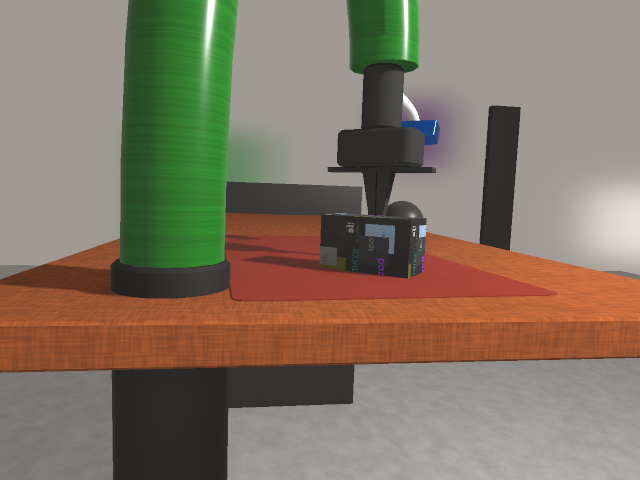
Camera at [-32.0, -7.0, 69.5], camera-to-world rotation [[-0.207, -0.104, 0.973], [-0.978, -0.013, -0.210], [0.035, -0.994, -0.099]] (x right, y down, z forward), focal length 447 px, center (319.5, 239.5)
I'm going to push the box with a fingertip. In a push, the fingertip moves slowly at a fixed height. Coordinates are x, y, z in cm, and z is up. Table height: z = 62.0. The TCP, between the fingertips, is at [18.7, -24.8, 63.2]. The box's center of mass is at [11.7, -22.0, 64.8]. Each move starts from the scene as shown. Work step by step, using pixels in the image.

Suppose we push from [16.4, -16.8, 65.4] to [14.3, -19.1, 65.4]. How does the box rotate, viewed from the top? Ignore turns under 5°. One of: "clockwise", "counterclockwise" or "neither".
Center of mass: [372, 243]
Path: [314, 232] to [339, 234]
The line of the push goes through the center of mass.
That leaves almost no lever to turn it.
Answer: neither

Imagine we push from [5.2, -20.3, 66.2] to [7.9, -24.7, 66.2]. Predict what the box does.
Center of mass: [372, 243]
Path: [378, 235] to [412, 233]
Looking along the push, its line passes 4.7 cm right of the center of mass.
Pushing on the right turns it counterclockwise.
Answer: It slides, and turns counterclockwise by about 15° (seen from above).

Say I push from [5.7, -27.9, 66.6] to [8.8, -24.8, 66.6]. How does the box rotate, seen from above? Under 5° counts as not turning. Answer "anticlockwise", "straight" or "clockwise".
Center of mass: [372, 243]
Path: [454, 231] to [410, 227]
The line of the push goes through the center of mass.
That leaves almost no lever to turn it.
Answer: straight

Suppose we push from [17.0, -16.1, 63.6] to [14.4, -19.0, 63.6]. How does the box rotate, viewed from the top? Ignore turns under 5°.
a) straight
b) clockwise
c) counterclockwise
Center of mass: [372, 243]
Path: [307, 247] to [338, 251]
The line of the push goes through the center of mass.
That leaves almost no lever to turn it.
Answer: a
